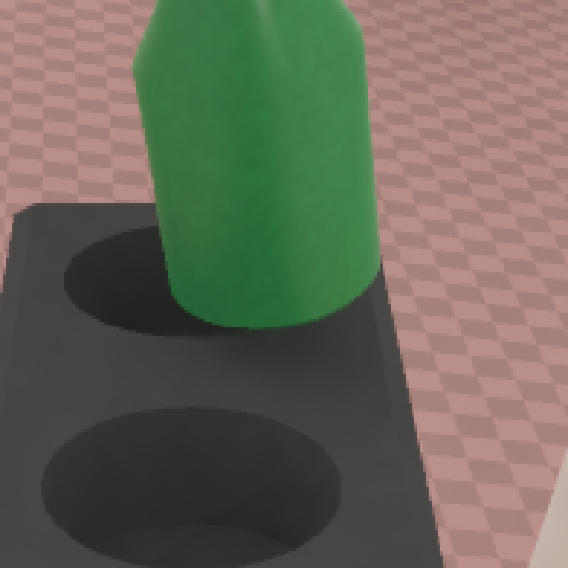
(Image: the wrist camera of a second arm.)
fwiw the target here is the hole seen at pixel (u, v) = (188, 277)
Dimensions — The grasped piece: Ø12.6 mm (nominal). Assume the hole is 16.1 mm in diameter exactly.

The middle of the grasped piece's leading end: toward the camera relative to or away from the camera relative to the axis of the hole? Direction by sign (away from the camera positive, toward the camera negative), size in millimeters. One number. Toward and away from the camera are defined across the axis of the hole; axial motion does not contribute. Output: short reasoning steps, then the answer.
Leading end at (275, 274), hole at (188, 277)
Gap along the axis ≈ 3.6 mm
Pushed straight in, it lands at (272, 328)
Its miss has a component of 49.6 px toward the camera
Scale that way ≈ 7.41 px/mm
Offset = 49.6 / 7.41 = 6.7 mm
Final answer: -6.7
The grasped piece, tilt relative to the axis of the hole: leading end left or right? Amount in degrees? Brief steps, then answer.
Leading end at (275, 274)
10 mm back along its center line: (255, 119)
If it were straight, that would be at (281, 110)
The difference has a component of 25.9 px left
At about 17.88 px/mm, that's 25.9 / 17.88 = 1.4 mm
Its rear end leans asin(1.4 / 10) = 8° that way, so its leading end points right
Final answer: Right, 8°
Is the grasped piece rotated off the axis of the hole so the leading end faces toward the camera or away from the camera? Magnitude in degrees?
Away, 6°
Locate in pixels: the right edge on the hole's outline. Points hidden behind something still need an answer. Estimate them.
(314, 279)
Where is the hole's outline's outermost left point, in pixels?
(63, 275)
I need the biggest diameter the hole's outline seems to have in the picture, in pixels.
250 px
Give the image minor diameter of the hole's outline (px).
114 px
